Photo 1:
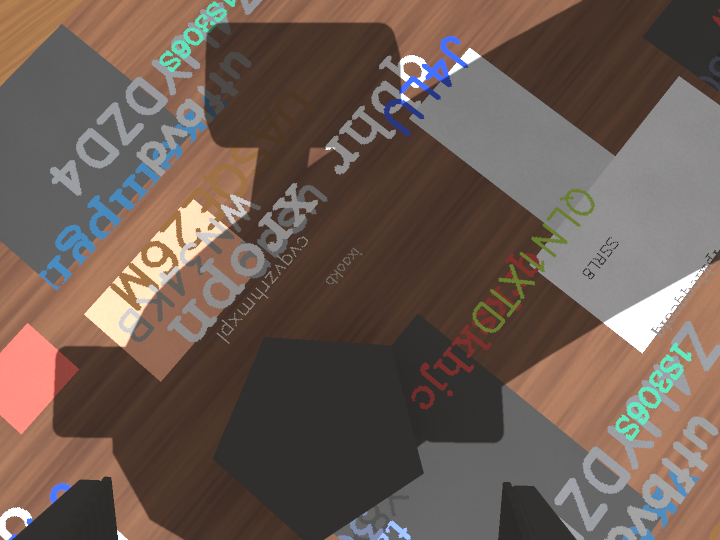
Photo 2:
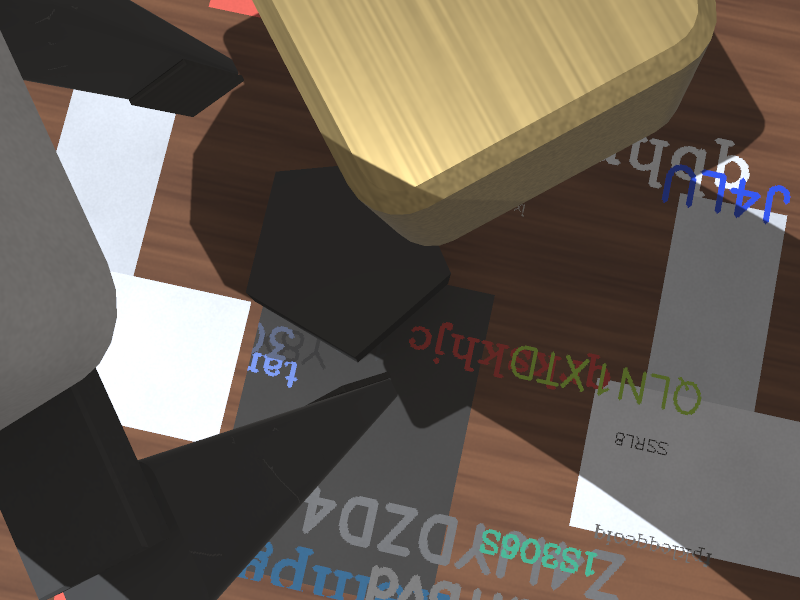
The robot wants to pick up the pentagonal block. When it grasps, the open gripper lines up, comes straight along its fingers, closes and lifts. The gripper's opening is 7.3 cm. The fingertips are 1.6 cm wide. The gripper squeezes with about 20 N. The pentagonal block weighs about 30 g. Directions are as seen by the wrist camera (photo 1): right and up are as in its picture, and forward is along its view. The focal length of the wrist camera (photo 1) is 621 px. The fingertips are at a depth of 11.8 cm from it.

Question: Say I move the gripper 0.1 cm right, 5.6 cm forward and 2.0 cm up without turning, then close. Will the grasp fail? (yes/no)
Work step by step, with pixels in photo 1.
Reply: Open fingertips: [199, 364] and [459, 367]
Their height above the table: 0.6 cm
Way in: clear.
The fingers overlap it by 1.5 cm from their tips.
Width at the pads: 4.5 cm
Once gripped, the pads press on it about 20° from head-on.
Weight: about 30 g
Center of mass: [322, 428]
The pads can hold that.
Answer: no

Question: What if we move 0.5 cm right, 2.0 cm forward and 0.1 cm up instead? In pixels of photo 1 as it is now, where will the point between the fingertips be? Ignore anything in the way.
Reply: [339, 476]
